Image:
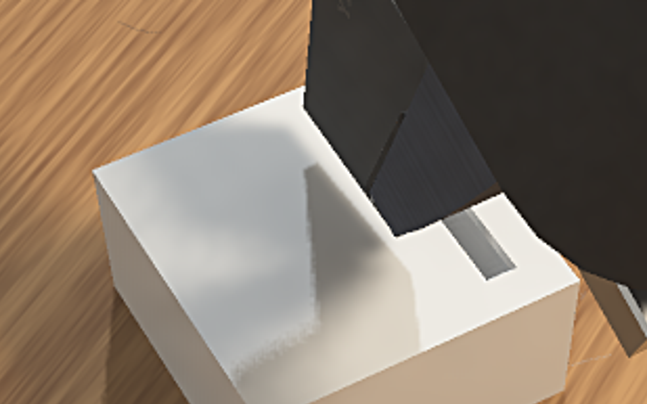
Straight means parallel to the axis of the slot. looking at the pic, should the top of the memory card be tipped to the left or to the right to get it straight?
left

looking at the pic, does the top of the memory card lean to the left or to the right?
right

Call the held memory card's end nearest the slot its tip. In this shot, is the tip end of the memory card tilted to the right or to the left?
It's tilted to the left.

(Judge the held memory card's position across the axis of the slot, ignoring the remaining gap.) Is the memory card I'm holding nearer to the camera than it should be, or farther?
It's farther than it should be.

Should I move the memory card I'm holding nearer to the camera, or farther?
I should move it nearer.

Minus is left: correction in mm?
11.9 mm
